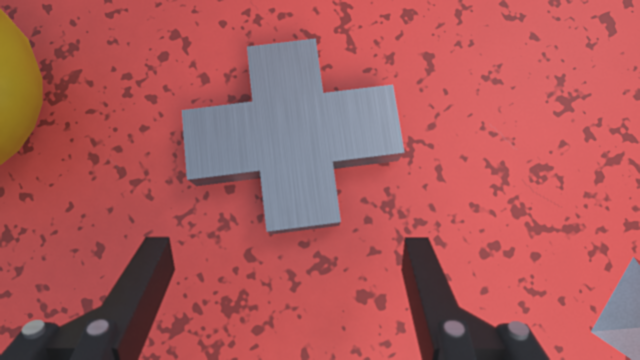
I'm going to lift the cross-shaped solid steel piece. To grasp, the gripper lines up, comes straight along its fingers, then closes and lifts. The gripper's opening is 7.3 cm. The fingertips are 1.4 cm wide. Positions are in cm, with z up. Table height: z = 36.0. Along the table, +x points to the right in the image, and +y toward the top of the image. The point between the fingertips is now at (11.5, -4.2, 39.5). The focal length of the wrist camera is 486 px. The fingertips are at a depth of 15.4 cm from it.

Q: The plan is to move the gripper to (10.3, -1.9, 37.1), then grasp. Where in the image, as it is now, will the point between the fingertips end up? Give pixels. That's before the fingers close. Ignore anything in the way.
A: (259, 194)

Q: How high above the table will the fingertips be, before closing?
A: 1.1 cm

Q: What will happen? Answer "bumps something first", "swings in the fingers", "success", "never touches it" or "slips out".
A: success

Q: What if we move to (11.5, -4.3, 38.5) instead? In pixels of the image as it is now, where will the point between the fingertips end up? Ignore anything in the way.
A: (289, 259)
